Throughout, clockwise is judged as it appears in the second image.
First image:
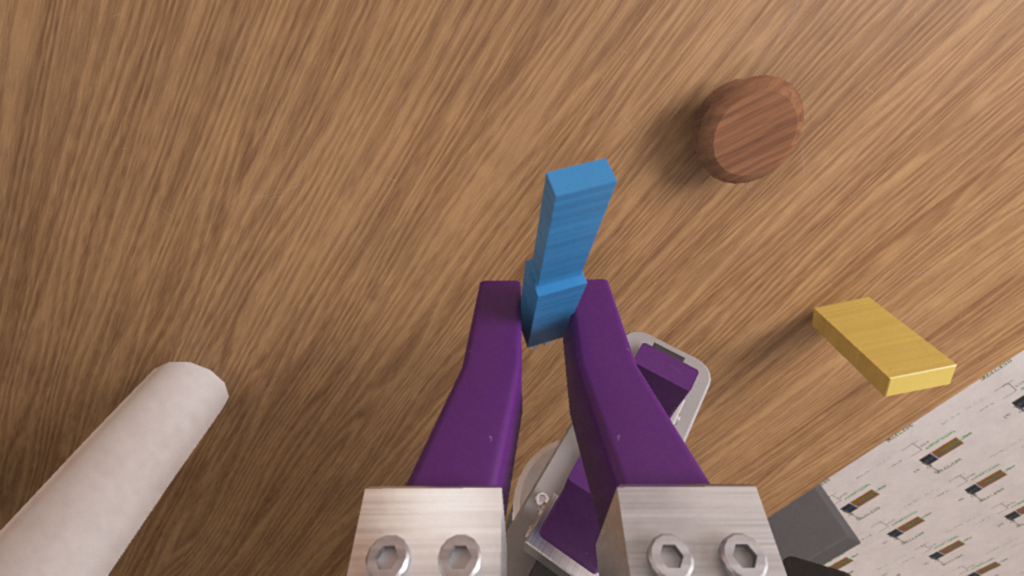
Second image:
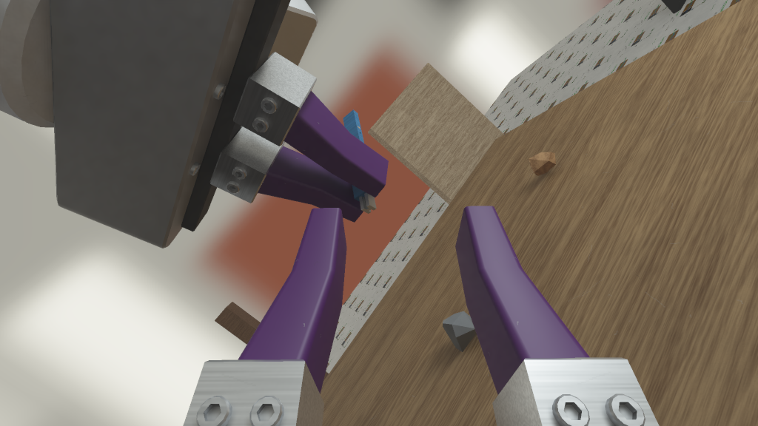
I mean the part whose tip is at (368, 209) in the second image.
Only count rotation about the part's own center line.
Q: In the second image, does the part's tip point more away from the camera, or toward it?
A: toward
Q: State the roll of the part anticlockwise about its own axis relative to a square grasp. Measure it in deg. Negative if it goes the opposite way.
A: -17
